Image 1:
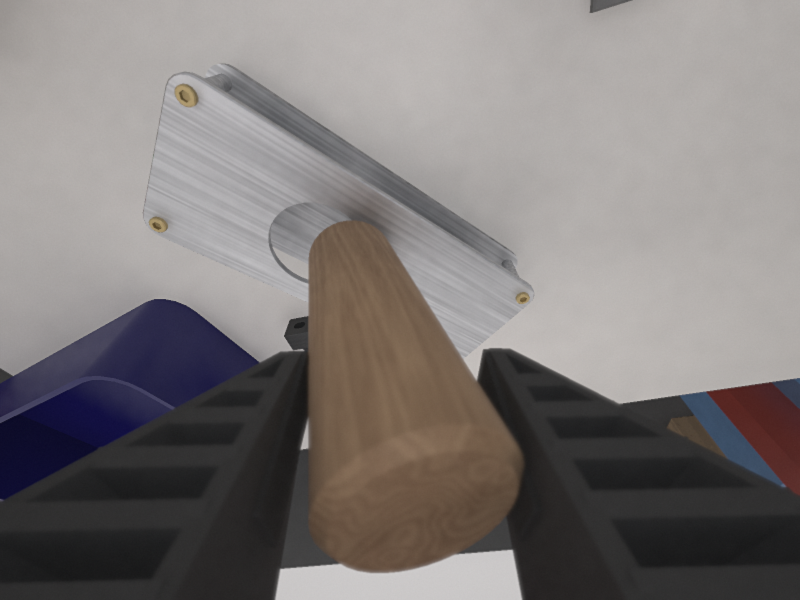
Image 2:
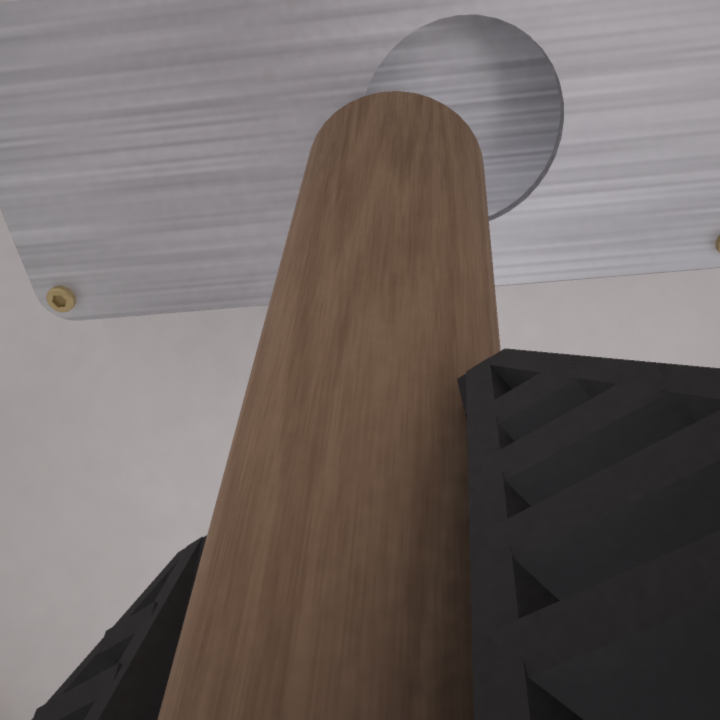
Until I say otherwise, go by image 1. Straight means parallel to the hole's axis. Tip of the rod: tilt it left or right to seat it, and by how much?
Right by 9°
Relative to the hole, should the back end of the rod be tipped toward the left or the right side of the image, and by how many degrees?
Toward the left side, 9 degrees
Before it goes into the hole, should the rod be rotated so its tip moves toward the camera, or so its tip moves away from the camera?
It should be rotated so its tip moves toward the camera.
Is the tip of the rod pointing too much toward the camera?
No
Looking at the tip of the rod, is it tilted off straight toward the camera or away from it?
Away
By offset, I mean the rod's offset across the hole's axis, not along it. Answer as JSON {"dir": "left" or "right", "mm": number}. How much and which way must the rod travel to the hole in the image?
{"dir": "left", "mm": 12.4}
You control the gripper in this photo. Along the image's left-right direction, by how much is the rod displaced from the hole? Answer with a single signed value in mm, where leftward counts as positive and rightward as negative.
-12.4 mm
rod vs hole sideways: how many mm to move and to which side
12.4 mm, left
